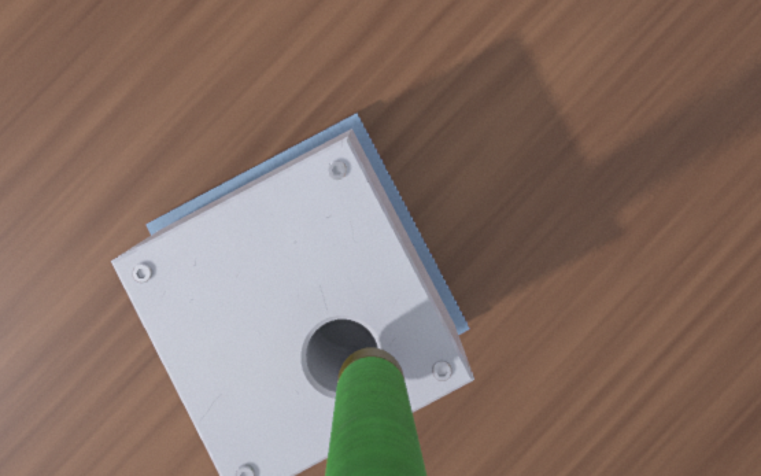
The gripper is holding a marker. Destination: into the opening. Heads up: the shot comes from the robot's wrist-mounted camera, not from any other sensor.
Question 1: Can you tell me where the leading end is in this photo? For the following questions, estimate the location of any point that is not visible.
(371, 381)
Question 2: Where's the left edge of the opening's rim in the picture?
(305, 355)
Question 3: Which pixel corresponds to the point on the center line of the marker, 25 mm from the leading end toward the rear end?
(372, 411)
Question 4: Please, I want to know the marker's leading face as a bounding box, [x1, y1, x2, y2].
[342, 351, 399, 411]
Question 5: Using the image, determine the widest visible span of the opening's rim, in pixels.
74
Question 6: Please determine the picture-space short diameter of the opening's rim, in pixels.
73
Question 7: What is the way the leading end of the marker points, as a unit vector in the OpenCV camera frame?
[0.00, 0.15, 0.99]
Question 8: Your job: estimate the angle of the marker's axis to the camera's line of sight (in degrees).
11.8
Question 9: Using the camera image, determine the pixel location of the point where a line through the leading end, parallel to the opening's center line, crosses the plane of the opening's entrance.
(371, 368)
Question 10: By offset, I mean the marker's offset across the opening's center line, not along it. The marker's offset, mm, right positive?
6 mm
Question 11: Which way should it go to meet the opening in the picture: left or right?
Left
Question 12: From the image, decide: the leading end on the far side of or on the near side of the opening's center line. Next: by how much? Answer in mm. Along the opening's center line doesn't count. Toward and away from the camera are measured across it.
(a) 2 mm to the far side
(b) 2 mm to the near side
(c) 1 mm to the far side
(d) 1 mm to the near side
a
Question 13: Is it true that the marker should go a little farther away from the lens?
No
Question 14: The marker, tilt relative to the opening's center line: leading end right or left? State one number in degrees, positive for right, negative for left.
-0.2
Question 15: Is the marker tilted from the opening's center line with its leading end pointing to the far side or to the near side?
Far side
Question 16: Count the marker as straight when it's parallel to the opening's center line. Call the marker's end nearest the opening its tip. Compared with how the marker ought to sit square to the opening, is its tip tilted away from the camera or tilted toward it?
Away from the camera
